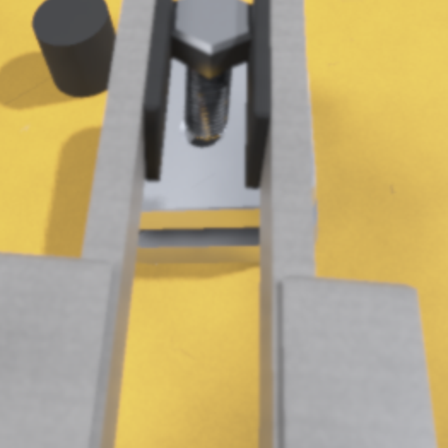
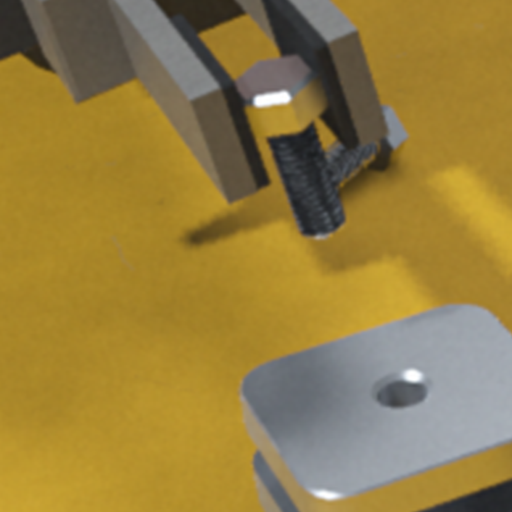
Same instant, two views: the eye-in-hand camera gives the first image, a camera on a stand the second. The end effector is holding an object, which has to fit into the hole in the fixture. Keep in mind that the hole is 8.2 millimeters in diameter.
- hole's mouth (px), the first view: (202, 129)
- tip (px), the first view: (205, 122)
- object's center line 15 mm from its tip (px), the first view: (208, 68)
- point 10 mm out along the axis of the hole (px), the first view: (196, 100)
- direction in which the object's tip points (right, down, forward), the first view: [0.02, 0.67, 0.74]
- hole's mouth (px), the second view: (402, 389)
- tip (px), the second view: (323, 225)
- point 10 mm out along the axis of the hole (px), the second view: (395, 337)
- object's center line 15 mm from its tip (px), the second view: (296, 147)
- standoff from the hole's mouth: 23.8 mm
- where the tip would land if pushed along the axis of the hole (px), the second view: (342, 349)
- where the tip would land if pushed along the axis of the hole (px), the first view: (220, 193)
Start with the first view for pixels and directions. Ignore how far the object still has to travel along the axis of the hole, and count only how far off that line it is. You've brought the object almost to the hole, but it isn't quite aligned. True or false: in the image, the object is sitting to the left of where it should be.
False
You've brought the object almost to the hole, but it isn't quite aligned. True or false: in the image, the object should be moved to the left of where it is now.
True
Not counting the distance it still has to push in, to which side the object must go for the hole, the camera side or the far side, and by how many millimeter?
To the far side, 16.4 mm.
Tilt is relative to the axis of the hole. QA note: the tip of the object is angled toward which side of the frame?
Left
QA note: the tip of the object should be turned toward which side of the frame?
Right
